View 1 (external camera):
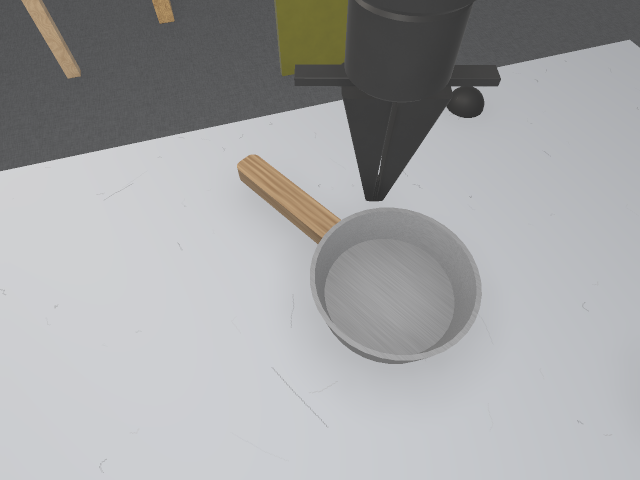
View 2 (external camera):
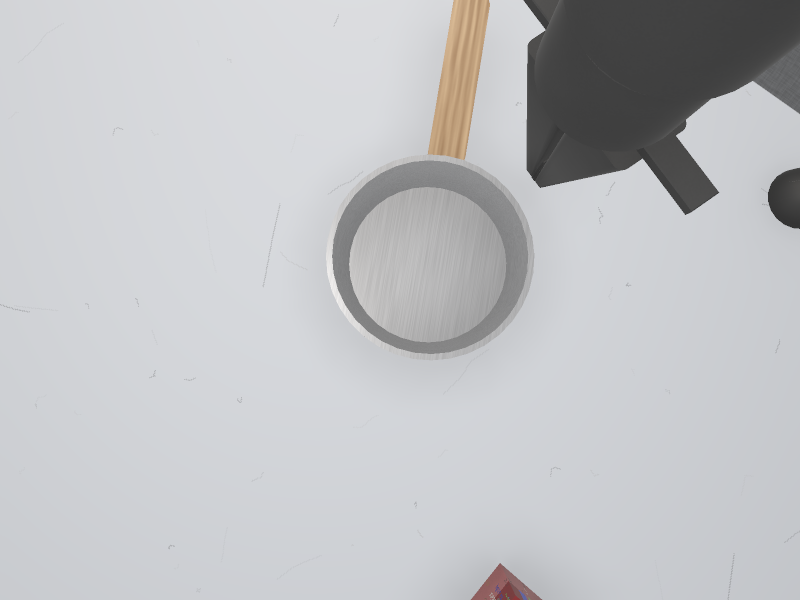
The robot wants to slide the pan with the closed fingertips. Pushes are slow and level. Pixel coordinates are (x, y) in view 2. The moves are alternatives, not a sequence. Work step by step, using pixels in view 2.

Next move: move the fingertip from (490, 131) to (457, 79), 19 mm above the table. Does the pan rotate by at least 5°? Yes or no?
Center of mass: (431, 245)
Looking along the push, its line passes 65 mm right of the center of mass.
Pushing on the right turns it counterclockwise.
Answer: Yes

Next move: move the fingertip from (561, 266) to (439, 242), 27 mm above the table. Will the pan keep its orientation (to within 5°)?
Center of mass: (431, 245)
Looking along the push, its line passes 1 mm left of the center of mass.
That leaves almost no lever to turn it.
Answer: Yes

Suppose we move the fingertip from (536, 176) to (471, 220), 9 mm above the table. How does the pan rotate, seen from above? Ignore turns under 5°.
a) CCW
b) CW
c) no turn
Center of mass: (431, 245)
Looking along the push, its line passes 1 mm left of the center of mass.
That leaves almost no lever to turn it.
Answer: c

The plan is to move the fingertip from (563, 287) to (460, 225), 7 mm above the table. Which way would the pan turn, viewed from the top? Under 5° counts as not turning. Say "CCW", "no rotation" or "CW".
Center of mass: (431, 245)
Looking along the push, its line passes 20 mm right of the center of mass.
Pushing on the right turns it counterclockwise.
Answer: CCW

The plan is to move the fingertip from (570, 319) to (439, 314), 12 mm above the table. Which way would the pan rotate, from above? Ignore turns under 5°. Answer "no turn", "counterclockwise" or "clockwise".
Center of mass: (431, 245)
Looking along the push, its line passes 42 mm left of the center of mass.
Pushing on the left turns it clockwise.
Answer: clockwise

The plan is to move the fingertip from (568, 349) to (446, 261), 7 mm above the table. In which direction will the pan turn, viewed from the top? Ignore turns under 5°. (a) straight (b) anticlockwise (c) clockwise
Center of mass: (431, 245)
Looking along the push, its line passes 1 mm left of the center of mass.
That leaves almost no lever to turn it.
Answer: a
